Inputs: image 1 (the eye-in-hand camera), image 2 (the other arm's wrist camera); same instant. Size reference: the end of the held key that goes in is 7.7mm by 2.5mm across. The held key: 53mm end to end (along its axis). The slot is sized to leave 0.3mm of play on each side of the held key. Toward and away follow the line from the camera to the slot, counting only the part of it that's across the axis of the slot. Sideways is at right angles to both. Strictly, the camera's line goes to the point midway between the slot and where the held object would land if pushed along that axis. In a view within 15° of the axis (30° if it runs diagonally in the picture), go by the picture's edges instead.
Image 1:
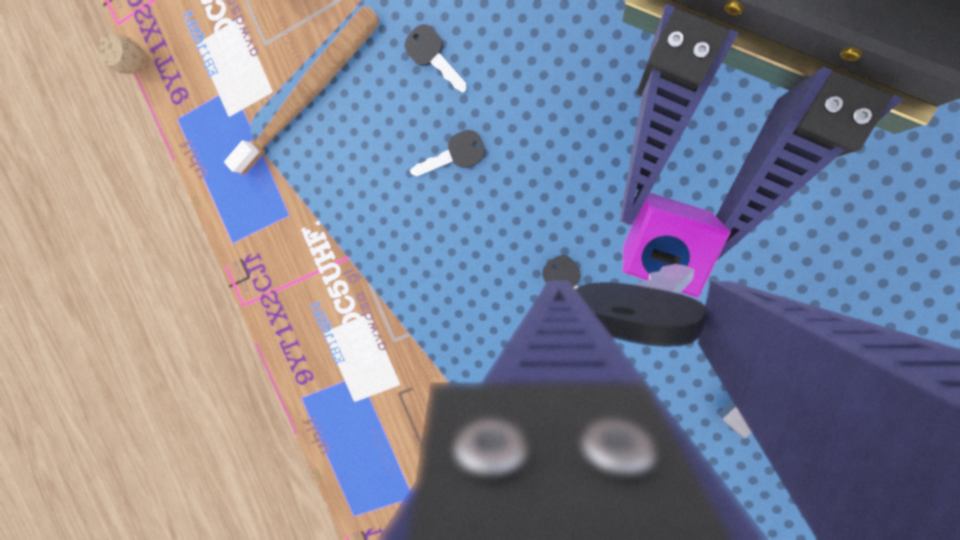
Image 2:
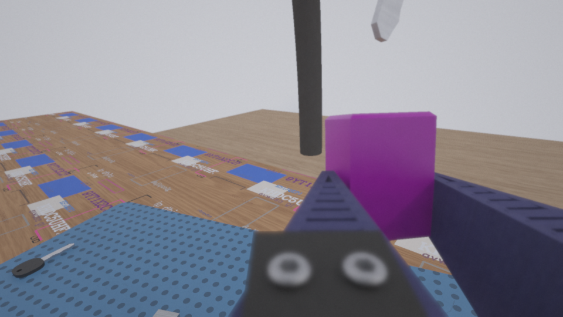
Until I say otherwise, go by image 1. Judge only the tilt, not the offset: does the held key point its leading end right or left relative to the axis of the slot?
Right
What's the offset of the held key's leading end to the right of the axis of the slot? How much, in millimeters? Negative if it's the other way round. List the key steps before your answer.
Leading end at (679, 269), slot at (665, 257)
Gap along the axis ≈ 20.1 mm
Pushed straight in, it lands at (672, 249)
Its miss has a component of 9.0 px right
Scale that way ≈ 3.63 px/mm
Offset = 9.0 / 3.63 = 2.5 mm
So: 2.5
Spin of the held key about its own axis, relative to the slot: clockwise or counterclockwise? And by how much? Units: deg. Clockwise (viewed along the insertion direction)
Counterclockwise, 15 degrees
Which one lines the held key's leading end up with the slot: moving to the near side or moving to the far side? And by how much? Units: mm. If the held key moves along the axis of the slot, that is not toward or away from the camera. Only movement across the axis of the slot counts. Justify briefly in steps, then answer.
Image 1: leading end at (679, 269), slot at (665, 257)
Image 2: leading end at (381, 39), slot at (378, 113)
Let g be the gap along the axis, d the offset away from image 1's camera, and s the offset to the right in image 1
s ≈ 2.5 mm
In image 1 it looks 3.8 mm out along the axis: 0.28 g + 0.96 d - 0.03 s = 3.8
In image 2 it looks 20.1 mm out along the axis: 1.0 g - 0.01 d + 0.02 s = 20.1
Solving: g = 20.0 mm, d = -1.8 mm
So: Far side, 1.8 mm
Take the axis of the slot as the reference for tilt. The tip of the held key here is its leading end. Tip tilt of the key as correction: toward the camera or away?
As correction, the tip should be tilted 11° toward the camera.
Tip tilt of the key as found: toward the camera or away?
As found, the tip is tilted 11° away from the camera.
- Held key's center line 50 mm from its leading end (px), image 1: (619, 322)
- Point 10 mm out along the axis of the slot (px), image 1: (668, 267)
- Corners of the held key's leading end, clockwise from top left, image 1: (675, 264), (684, 265), (683, 275), (673, 273)
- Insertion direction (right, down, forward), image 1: [0.27, -0.30, 0.91]
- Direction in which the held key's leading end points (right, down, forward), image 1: [0.54, -0.18, 0.82]
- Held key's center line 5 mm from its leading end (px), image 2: (386, 21)
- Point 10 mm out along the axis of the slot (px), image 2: (378, 79)
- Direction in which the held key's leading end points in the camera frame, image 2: [-0.27, 0.96, 0.09]
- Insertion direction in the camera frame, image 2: [0.03, 0.99, 0.14]
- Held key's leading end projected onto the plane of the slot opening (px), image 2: (380, 113)
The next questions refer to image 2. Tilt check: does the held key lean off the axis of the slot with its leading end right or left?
Left
